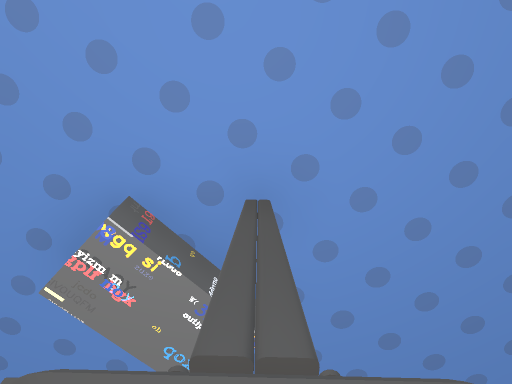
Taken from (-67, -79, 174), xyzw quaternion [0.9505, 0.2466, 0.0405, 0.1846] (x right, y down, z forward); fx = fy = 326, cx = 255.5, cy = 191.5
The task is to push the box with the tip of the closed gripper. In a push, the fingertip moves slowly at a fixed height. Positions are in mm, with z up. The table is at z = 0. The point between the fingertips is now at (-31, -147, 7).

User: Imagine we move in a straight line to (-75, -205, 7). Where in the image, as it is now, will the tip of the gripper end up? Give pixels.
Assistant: (145, 253)

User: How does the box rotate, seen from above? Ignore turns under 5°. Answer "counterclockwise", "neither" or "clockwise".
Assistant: counterclockwise
